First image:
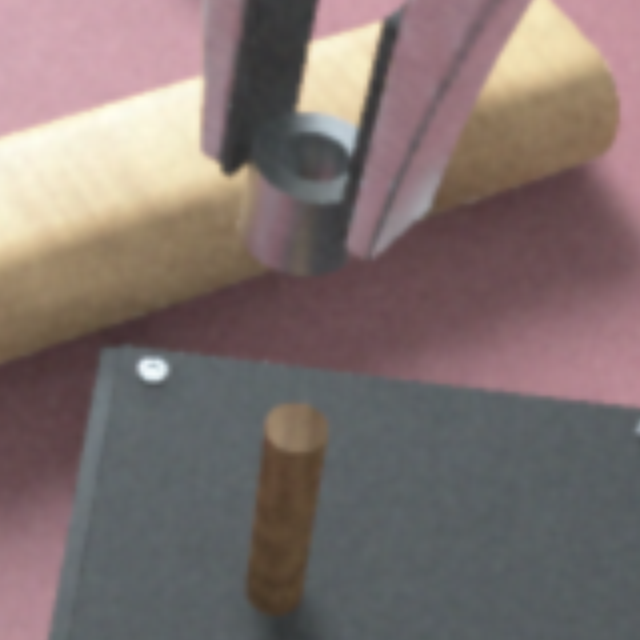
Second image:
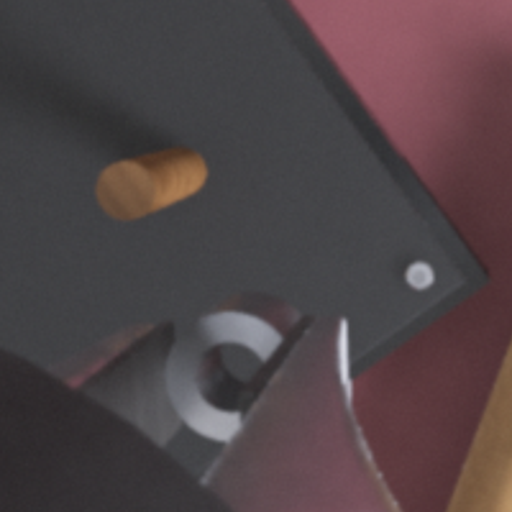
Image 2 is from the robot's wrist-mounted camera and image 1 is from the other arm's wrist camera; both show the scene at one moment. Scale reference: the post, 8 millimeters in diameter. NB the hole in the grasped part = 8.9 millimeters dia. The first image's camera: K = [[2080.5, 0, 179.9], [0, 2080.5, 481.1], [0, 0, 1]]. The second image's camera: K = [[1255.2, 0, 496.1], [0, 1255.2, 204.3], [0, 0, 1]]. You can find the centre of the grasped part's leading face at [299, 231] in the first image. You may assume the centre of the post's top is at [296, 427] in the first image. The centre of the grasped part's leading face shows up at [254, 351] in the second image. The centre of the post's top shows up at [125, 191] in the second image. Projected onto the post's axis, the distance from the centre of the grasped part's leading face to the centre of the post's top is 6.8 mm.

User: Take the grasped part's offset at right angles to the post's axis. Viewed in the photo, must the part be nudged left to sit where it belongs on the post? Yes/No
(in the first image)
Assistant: No

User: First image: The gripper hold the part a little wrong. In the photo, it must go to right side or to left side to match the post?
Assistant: Right side
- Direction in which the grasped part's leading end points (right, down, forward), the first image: [-0.10, 0.60, 0.79]
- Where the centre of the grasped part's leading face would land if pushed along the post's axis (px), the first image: [295, 268]
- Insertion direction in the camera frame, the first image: [-0.05, 0.62, 0.78]
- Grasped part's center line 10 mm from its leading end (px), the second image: [237, 370]
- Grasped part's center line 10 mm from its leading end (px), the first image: [311, 176]
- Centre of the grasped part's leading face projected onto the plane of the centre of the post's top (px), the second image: [261, 340]

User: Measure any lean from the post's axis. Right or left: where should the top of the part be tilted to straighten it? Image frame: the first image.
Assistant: left

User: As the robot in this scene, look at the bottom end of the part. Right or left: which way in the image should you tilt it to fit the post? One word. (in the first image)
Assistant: right

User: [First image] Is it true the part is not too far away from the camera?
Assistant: No

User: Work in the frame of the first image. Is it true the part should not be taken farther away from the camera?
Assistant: Yes
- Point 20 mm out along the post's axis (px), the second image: [83, 206]
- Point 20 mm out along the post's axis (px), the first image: [312, 317]
